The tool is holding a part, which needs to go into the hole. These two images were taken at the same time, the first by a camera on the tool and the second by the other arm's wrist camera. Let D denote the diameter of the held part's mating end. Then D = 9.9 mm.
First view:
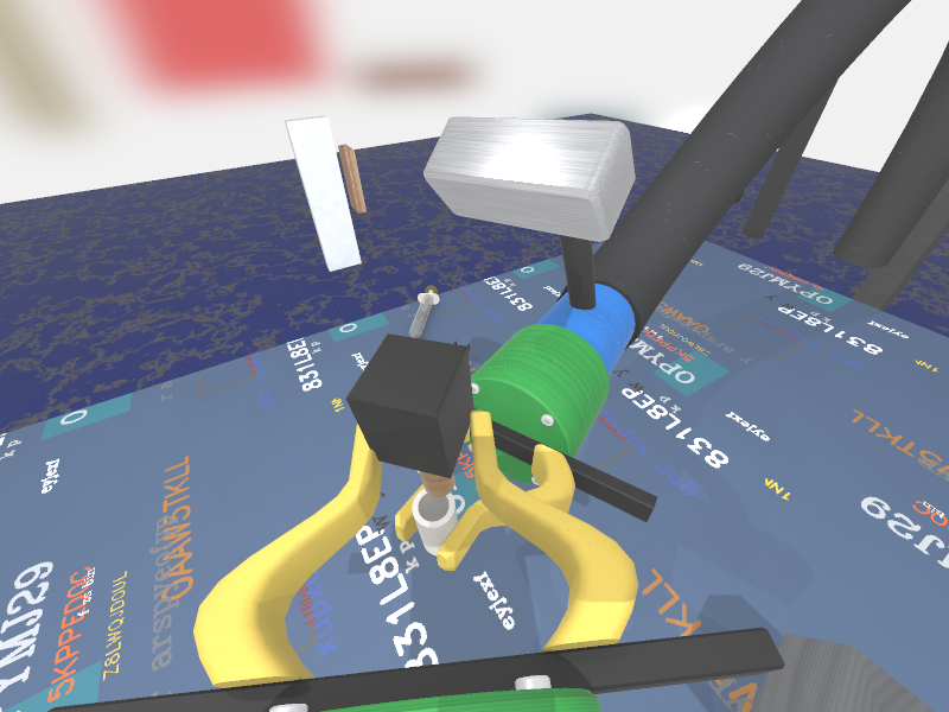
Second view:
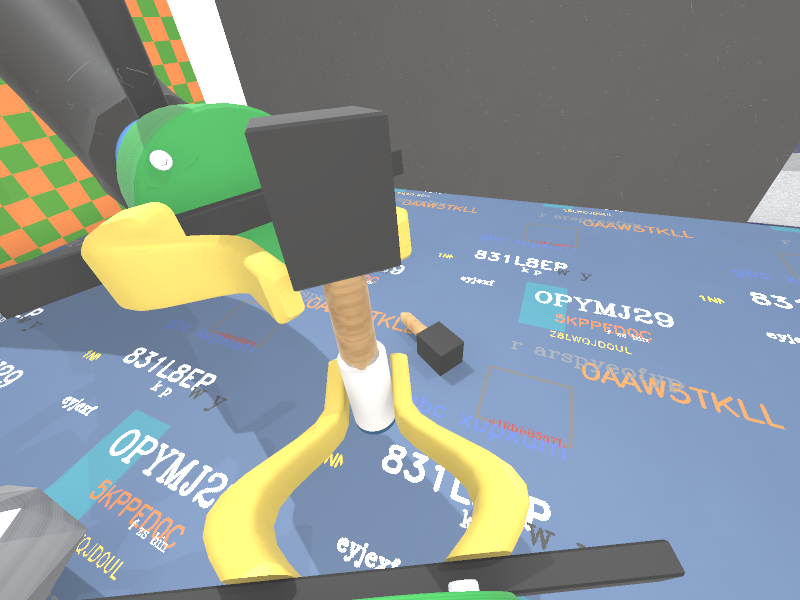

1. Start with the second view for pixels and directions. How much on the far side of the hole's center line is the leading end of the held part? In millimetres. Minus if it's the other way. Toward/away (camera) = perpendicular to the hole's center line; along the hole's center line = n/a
-5.3
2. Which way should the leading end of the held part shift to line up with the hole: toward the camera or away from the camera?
Away
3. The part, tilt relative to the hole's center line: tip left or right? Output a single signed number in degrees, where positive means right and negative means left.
-1.5
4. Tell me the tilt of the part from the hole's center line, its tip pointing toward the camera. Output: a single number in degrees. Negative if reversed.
0.7
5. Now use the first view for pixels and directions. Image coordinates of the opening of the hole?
(433, 505)
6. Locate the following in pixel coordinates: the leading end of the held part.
(441, 490)
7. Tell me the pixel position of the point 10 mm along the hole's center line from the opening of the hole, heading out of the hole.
(430, 491)
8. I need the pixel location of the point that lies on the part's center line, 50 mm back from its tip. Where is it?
(416, 396)
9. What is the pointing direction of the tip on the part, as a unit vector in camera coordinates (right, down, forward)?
[0.06, 0.70, 0.71]
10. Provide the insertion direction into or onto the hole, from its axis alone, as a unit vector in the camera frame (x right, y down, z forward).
[0.03, 0.70, 0.71]
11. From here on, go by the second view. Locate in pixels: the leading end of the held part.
(362, 366)
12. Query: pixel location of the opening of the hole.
(361, 354)
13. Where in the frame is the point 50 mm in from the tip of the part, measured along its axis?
(322, 174)
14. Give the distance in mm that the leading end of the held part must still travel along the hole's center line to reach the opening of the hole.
0.7 mm
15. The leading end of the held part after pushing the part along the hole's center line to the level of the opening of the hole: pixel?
(362, 368)
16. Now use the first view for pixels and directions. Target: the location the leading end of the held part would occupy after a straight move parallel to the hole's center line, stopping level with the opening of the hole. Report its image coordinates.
(442, 491)
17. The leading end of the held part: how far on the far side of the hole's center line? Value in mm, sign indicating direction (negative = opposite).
3.8
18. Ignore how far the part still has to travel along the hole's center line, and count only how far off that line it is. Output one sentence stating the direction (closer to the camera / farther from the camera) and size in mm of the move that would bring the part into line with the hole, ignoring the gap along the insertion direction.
Move it 3.8 mm closer to the camera.
